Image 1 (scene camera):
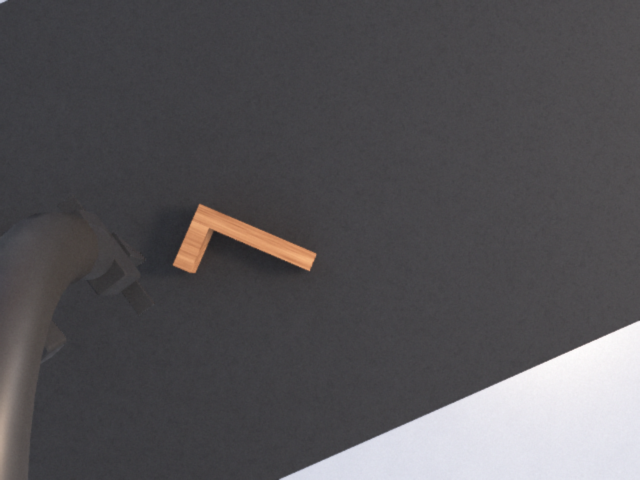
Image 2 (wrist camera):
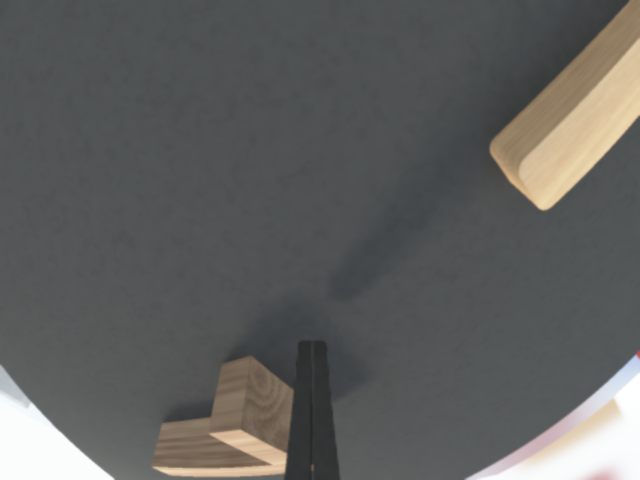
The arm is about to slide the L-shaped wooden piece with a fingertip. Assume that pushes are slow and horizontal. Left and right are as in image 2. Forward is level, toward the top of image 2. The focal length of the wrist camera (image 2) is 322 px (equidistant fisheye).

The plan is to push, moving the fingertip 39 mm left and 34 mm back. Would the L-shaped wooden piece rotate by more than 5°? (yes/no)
yes
